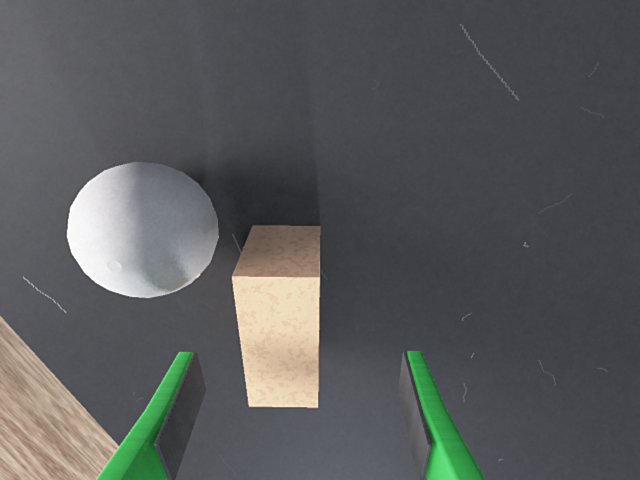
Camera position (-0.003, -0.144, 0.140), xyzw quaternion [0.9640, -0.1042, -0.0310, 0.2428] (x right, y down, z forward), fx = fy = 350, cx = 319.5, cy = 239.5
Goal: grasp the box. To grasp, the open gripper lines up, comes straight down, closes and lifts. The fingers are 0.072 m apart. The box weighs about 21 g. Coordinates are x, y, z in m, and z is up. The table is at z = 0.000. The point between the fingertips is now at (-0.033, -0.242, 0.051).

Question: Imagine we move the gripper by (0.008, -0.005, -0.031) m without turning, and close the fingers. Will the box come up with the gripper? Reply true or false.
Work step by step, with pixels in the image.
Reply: Open fingertips: (244, 319) and (405, 318)
Their height above the table: 0.020 m
Way in: clear.
The fingers overlap it by 0.021 m from their tips.
Width at the pads: 0.029 m
Once gripped, the pads press on it head-on.
Weight: about 21 g
Center of mass: (285, 315), 0.003 m horizontally from the middle of where it's gripped
The pads can hold that.
Answer: true

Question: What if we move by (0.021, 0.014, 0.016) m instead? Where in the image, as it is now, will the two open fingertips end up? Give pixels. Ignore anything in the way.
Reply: (234, 372) and (477, 371)

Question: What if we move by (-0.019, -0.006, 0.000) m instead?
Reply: (160, 389) and (351, 389)

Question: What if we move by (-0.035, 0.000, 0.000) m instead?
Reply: (113, 385) and (304, 384)
